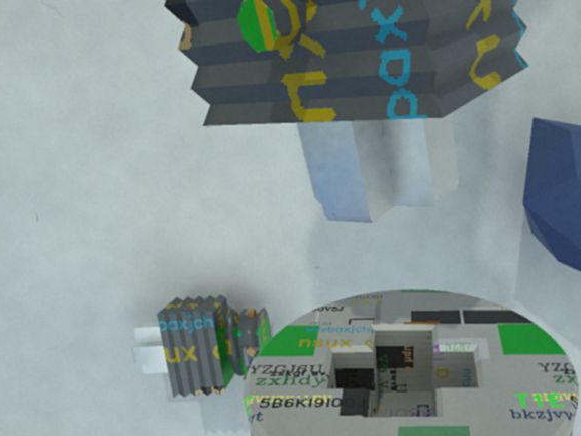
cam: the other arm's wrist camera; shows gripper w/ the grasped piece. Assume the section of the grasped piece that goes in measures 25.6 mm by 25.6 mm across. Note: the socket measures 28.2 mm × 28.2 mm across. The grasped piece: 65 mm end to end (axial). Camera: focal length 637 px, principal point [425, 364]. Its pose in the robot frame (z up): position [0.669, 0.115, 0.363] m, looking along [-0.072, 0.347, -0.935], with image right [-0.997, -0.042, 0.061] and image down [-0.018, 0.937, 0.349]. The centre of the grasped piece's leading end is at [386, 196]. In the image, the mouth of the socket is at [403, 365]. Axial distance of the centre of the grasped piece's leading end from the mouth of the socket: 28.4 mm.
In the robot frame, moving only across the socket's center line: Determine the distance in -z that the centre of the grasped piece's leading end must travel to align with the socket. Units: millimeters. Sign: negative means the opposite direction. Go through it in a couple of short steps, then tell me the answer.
Move right ≈ 2.3 mm, along [-1.00, -0.05, 0.01]
Move away from the camera ≈ -14.2 mm, along [0.00, -0.26, -0.96]
z: 2.3 × 0.01 + -14.2 × -0.96 = 13.7 mm
Answer: -13.7
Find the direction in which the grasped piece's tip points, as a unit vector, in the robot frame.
[-0.20, 0.96, -0.21]
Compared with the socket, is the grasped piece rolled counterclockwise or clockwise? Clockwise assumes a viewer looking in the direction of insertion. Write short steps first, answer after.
Across its tip, its midline runs from [333, 194] to [444, 198]
Matched to the socket, that would run from [321, 206] to [451, 186]
So it's rolled about 29° clockwise
Answer: clockwise
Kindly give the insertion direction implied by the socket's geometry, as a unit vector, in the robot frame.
[-0.05, 0.96, -0.26]
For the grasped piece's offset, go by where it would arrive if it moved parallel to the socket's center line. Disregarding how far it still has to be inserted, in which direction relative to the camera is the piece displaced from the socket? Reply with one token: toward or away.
away
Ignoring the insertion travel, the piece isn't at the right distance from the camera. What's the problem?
It's too far from the camera.
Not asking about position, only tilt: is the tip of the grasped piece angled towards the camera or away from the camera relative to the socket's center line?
towards
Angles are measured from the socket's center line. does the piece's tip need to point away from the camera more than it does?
yes
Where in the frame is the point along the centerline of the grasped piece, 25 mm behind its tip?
[359, 47]
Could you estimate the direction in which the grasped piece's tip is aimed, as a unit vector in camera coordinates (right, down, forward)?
[0.15, 0.83, 0.54]
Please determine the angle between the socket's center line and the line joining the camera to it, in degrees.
54 deg
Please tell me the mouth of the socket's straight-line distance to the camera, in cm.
12.3 cm
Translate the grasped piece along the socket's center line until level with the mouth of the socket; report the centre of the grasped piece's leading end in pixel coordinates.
[390, 326]
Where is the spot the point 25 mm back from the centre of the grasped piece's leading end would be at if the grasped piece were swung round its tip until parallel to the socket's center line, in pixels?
[381, 46]
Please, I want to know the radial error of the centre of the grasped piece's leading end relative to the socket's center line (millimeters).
14.4 mm
